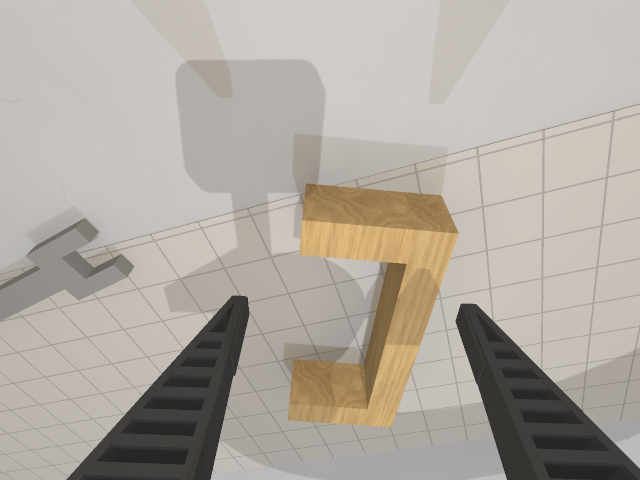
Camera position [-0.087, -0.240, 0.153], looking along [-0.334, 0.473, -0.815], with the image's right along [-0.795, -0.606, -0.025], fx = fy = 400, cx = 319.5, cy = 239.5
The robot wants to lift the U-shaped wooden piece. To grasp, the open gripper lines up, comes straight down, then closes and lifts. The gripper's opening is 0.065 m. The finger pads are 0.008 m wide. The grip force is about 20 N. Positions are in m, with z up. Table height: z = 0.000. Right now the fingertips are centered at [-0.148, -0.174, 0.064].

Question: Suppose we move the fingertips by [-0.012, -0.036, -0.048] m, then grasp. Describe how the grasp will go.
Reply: The fingers miss it, and close on air.

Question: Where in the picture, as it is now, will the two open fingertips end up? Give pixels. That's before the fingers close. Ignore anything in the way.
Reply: [347, 173] and [520, 179]

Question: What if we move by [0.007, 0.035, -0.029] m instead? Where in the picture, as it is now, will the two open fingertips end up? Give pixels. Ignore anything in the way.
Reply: [201, 295] and [361, 301]

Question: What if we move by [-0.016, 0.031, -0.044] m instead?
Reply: [258, 290] and [402, 295]

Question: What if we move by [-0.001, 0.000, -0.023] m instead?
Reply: [261, 260] and [442, 266]

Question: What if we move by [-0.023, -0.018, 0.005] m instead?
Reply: [343, 316] and [560, 324]
